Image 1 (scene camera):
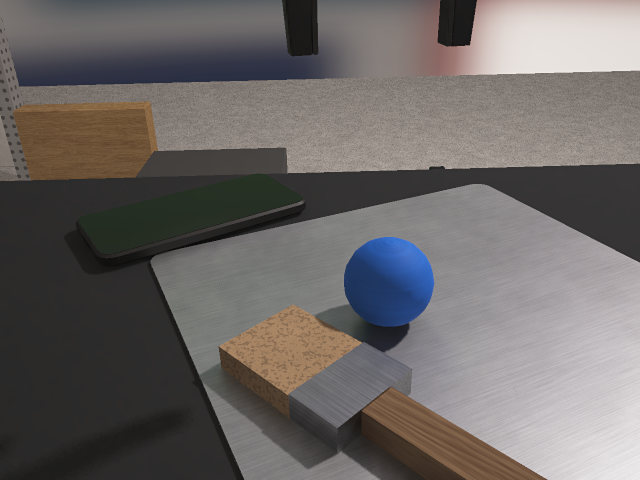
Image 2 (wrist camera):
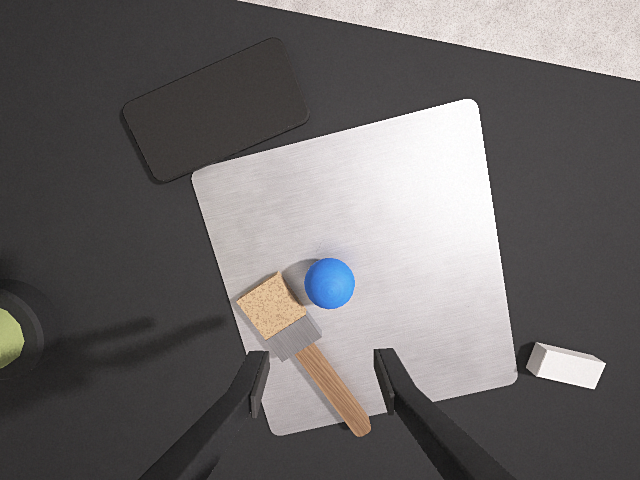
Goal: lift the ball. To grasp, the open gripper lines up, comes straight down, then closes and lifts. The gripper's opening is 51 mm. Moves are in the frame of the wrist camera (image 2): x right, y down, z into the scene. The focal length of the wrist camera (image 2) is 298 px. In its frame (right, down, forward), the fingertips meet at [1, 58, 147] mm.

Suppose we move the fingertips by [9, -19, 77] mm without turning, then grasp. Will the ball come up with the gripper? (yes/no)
no
